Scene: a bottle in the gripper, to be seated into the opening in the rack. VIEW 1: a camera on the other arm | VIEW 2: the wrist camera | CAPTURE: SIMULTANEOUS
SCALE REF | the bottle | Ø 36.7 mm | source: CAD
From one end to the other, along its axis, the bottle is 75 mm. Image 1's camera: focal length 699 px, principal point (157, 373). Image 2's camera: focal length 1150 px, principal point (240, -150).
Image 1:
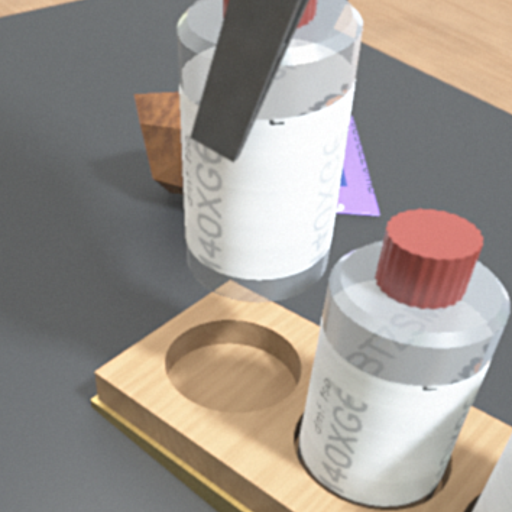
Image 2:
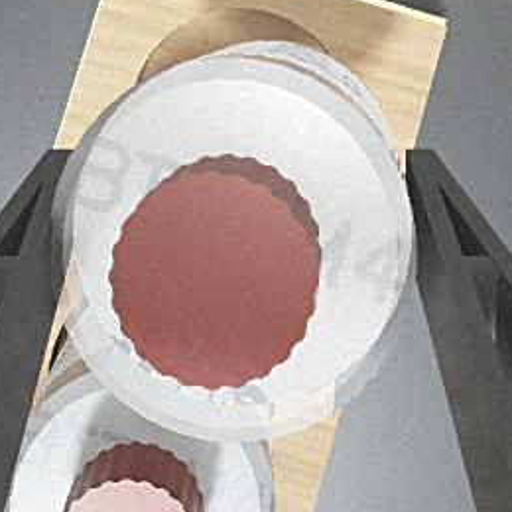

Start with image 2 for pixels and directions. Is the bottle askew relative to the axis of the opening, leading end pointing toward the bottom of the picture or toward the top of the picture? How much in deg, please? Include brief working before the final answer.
Leading end at (272, 162)
50 mm back along its center line: (240, 225)
If it were straight, that would be at (285, 226)
The difference has a component of 1.1 px toward the top of the picture
At about 9.57 px/mm, that's 1.1 / 9.57 = 0.1 mm
Its back end leans asin(0.1 / 50) = 0° that way
Answer: 0°
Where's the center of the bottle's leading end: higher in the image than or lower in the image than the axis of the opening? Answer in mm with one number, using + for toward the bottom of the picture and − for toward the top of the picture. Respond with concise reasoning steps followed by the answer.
Leading end at (272, 162), opening at (240, 120)
Gap along the axis ≈ 34.1 mm
Pushed straight in, it lands at (267, 135)
Its miss has a component of 14.9 px toward the bottom of the picture
Scale that way ≈ 5.66 px/mm
Offset = 14.9 / 5.66 = 2.6 mm
Answer: +2.6
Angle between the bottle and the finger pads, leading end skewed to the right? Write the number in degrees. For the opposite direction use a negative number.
+6
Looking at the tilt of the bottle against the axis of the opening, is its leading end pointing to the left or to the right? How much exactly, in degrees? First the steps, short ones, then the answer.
Leading end at (272, 162)
50 mm back along its center line: (240, 225)
If it were straight, that would be at (285, 226)
The difference has a component of 45.3 px to the left
At about 9.25 px/mm, that's 45.3 / 9.25 = 4.9 mm
Its back end leans asin(4.9 / 50) = 6° that way, so its leading end points to the right
Answer: right, 6°
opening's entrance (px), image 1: (232, 363)
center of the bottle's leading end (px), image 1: (256, 260)
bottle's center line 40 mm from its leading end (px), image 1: (263, 120)
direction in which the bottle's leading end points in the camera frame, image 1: [0.07, 0.66, 0.75]
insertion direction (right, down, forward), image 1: [0.02, 0.72, 0.69]
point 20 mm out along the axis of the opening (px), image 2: (239, 133)
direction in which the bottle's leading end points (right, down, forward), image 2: [0.10, 0.13, 0.99]
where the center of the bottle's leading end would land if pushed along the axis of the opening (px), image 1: (247, 355)
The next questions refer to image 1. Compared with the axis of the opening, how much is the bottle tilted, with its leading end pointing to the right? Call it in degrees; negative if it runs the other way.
+2
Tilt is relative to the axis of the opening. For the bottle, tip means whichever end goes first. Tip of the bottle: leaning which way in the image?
Right
